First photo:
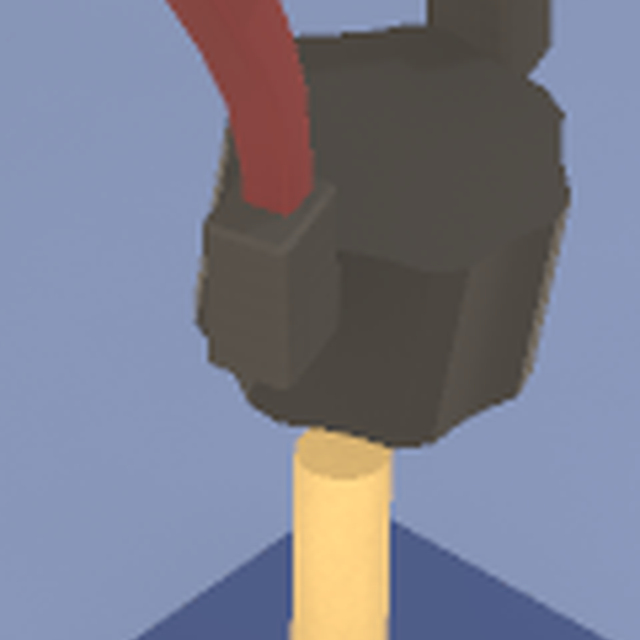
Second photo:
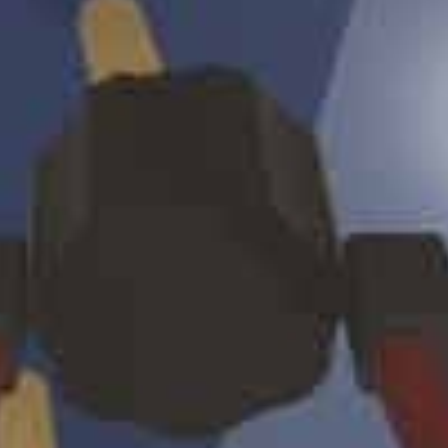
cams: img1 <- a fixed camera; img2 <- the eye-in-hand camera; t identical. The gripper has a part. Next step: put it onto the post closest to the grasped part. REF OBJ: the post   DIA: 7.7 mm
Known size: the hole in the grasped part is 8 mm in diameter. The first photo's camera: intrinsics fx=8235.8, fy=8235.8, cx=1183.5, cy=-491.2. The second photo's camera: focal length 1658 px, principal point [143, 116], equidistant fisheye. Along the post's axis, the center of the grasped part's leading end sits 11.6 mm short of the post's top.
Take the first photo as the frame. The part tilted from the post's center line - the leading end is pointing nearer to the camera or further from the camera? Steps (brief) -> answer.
If it were straight, the part would be seen about 53° from end-on
It's seen about 44° from end-on
Its tail end leans 53 - 44 = 9° nearer to the camera, so its leading end points further from the camera
=> Further
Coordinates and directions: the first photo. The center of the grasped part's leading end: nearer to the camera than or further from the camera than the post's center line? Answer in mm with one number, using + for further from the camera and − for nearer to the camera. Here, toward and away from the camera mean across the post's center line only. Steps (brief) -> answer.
The first photo: leading end at [366, 323], post at [343, 449]
The second photo: leading end at [177, 184], post at [143, 129]
Let g be the gap along the axis, d the offset away from the first photo's camera, and s the offset to the right in the first photo
s ≈ 1.6 mm
In the first photo it looks 9.9 mm out along the axis: 0.79 g + 0.61 d = 9.9
In the second photo it looks 1.5 mm across the axis (right is positive): 0.98 d + 0.2 s = 1.5
Solving: g = 11.6 mm, d = 1.2 mm
=> 1.2
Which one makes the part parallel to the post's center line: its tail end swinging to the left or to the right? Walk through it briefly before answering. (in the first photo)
Leading end at [366, 323]
20 mm back along its center line: [403, 144]
If it were straight, that would be at [370, 116]
The difference has a component of 32.7 px to the right
At about 12.99 px/mm, that's 32.7 / 12.99 = 2.5 mm
Its tail end leans asin(2.5 / 20) = 7° that way, so its leading end points to the left
=> Left
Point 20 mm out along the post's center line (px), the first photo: [347, 246]
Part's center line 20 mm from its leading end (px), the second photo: [189, 322]
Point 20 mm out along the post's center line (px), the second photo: [169, 216]
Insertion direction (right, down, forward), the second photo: [-0.12, -0.37, 0.92]
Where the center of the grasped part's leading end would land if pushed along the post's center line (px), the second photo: [161, 136]
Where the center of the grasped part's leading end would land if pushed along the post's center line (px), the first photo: [363, 440]
